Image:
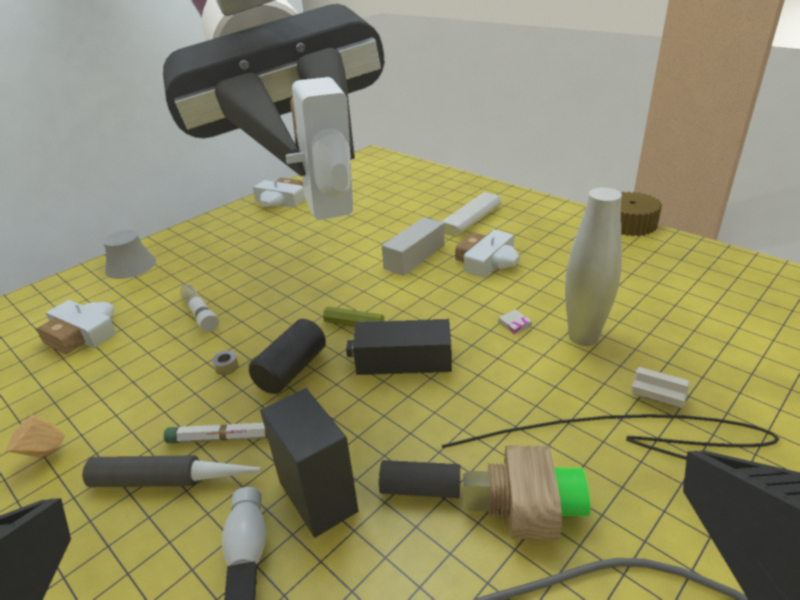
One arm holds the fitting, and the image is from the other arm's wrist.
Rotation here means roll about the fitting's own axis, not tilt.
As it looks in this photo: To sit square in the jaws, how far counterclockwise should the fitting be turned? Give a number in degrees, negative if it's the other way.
11

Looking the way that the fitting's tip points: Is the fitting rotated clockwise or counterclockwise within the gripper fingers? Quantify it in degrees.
11° counterclockwise

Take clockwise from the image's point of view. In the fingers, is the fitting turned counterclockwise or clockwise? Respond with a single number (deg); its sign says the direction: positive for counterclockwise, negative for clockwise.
-11
